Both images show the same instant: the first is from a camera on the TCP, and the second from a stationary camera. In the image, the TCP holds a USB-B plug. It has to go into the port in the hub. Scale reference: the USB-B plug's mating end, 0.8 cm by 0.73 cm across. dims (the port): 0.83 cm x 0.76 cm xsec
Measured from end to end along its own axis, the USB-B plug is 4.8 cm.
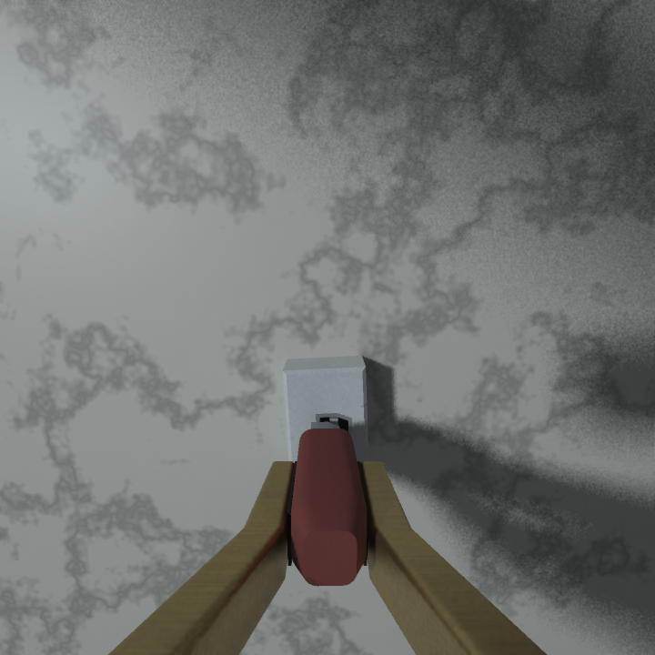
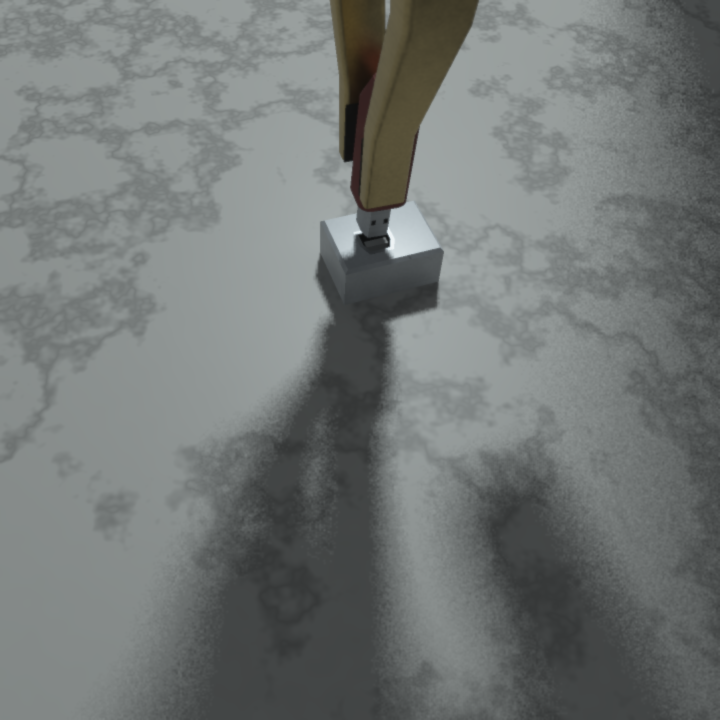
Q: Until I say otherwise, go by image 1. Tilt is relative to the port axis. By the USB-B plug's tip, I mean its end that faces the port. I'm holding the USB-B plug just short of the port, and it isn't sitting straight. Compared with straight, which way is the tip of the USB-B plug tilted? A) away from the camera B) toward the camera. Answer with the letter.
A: A
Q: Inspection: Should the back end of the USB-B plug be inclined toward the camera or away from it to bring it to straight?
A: The back end should be inclined 2° away from the camera.
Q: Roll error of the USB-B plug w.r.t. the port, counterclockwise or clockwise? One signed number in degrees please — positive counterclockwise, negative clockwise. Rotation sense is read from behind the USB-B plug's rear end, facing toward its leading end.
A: -3
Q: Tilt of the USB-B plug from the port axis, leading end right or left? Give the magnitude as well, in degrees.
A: 1° left
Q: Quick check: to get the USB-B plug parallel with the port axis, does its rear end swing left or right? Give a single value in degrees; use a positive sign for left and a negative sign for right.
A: 1
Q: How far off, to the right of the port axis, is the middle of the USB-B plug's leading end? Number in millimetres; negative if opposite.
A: -2.4
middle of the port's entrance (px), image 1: (334, 431)
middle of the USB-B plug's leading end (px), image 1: (325, 436)
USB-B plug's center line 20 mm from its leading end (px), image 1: (326, 472)
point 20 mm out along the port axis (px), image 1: (335, 468)
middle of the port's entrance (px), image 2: (376, 240)
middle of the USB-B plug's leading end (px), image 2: (373, 227)
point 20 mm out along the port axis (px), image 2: (380, 185)
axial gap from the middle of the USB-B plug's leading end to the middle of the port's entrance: 2.6 mm
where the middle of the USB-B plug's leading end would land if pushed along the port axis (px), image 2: (372, 234)
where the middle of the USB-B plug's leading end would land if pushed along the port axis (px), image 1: (325, 432)
